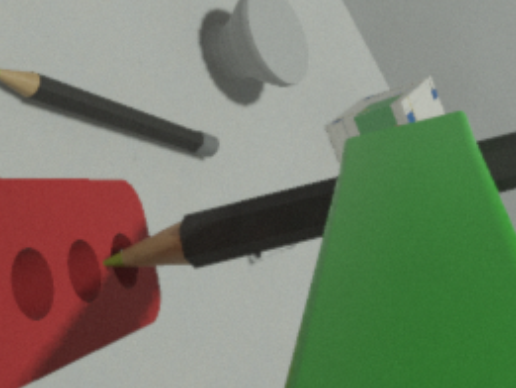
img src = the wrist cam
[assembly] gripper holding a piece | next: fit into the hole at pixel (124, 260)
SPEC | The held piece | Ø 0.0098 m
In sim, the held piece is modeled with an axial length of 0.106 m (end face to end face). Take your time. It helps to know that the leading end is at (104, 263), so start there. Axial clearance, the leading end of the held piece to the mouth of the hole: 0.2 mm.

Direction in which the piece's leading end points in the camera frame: [-0.97, 0.25, 0.03]
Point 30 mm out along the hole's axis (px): (275, 219)
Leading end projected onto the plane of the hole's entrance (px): (103, 263)
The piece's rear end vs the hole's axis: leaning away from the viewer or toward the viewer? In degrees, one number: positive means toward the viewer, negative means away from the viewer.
0
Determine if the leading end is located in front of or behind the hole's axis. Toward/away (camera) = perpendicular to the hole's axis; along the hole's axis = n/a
In front
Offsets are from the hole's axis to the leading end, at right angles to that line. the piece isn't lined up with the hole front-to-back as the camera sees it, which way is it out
forward, toward the camera
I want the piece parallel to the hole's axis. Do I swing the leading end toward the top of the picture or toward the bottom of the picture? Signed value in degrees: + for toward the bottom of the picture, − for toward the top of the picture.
+1
